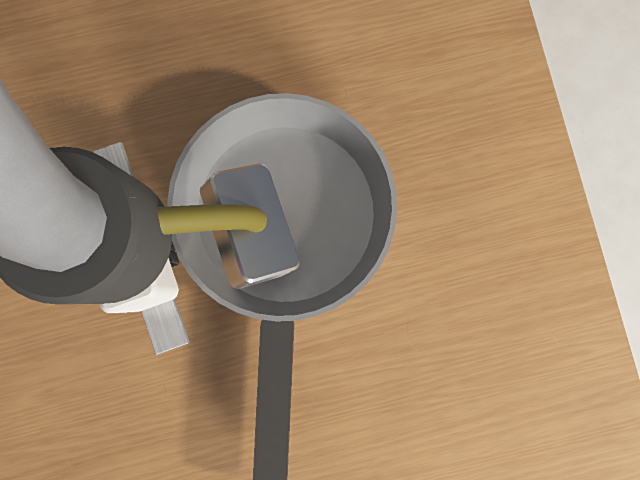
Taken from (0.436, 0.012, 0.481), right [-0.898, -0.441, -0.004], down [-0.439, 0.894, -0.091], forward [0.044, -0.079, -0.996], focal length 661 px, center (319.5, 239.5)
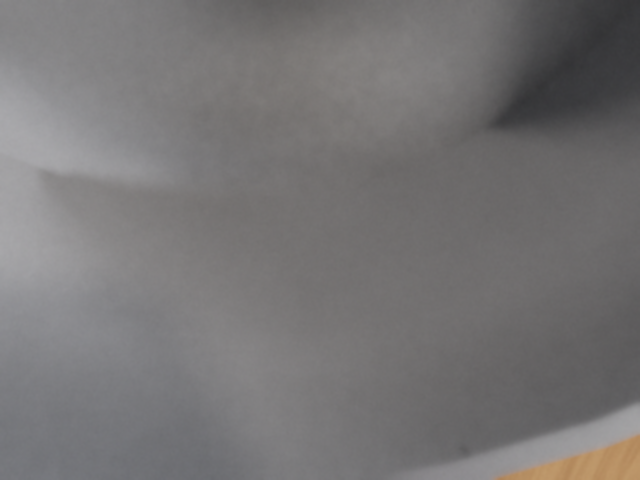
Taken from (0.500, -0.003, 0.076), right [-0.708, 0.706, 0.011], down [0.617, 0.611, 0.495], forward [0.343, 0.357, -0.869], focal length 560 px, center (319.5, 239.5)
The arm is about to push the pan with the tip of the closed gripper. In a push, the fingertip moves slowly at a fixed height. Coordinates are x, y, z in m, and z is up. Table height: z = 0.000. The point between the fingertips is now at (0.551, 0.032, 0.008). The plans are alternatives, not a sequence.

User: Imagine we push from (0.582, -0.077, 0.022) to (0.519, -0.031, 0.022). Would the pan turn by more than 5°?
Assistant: Yes.

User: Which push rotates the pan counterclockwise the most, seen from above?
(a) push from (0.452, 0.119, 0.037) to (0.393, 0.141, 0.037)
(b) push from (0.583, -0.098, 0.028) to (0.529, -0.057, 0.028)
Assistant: (a)

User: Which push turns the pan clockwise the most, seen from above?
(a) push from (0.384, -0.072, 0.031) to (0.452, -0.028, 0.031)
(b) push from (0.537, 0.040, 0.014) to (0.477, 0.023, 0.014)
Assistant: (a)

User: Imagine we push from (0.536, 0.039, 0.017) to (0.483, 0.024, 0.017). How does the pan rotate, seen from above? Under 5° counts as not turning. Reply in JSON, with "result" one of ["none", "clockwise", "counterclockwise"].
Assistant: {"result": "counterclockwise"}

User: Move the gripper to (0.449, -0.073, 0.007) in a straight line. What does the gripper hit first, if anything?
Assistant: The pan

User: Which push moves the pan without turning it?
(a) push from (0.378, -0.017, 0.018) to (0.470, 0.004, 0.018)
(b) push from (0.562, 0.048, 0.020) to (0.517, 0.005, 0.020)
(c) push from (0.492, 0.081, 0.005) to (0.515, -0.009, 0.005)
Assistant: (b)

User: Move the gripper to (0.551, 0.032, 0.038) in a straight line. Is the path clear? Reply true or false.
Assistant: true

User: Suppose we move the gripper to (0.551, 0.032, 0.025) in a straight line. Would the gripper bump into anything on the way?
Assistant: No.
